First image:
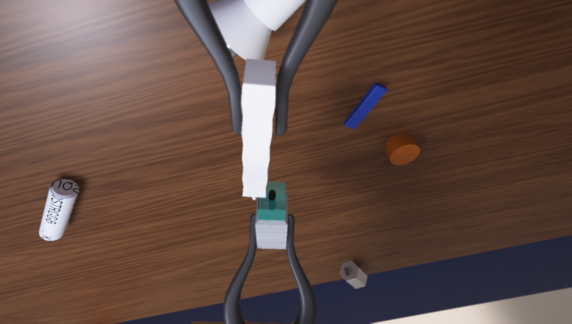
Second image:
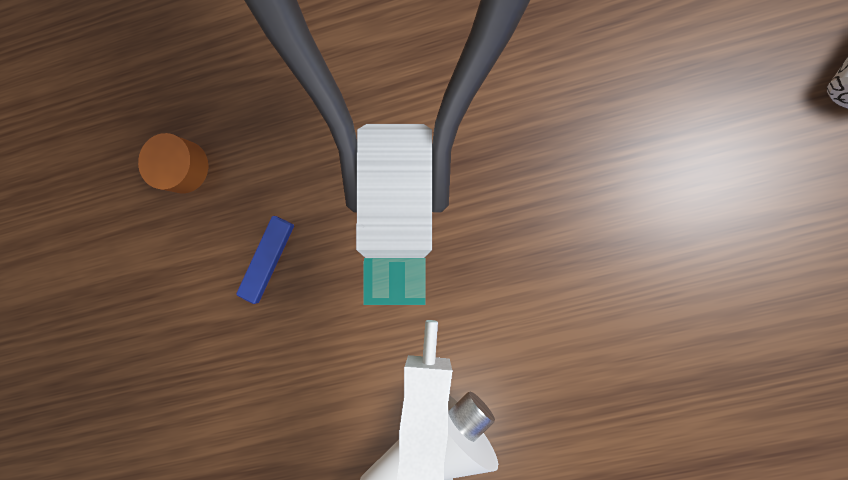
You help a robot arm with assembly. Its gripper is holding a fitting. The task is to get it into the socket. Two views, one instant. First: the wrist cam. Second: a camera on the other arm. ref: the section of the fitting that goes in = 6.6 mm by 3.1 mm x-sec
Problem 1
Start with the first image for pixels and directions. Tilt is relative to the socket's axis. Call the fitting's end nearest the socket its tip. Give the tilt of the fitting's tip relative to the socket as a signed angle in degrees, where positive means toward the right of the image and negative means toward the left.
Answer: -4°

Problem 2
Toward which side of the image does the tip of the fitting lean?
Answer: Left

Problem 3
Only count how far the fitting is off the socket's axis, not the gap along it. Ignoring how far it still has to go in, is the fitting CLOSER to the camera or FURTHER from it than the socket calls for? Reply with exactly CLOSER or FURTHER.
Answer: CLOSER

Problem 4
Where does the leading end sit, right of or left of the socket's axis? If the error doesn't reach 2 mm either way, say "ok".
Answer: Left

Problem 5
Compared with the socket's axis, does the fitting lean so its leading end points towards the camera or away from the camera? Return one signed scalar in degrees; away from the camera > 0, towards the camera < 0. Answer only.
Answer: 3

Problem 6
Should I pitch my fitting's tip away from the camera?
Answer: No.

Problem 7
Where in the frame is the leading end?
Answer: [254, 194]

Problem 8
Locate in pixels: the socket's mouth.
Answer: [272, 195]

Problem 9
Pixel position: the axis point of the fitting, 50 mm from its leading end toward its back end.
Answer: [257, 124]

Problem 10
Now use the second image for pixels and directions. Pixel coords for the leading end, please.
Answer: [431, 321]

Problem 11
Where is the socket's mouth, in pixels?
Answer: [396, 301]

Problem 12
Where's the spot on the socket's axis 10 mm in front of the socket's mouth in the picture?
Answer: [396, 340]

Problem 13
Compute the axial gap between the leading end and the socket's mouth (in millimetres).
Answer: 5 mm

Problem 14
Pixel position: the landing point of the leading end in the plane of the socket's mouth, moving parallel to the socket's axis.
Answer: [431, 302]

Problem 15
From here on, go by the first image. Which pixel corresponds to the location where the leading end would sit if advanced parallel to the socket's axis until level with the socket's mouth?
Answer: [255, 200]

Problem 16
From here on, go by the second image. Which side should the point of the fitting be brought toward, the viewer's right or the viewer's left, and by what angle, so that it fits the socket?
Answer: The viewer's left, 4°

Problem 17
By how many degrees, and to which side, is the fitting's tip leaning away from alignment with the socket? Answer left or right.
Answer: 4 degrees, right
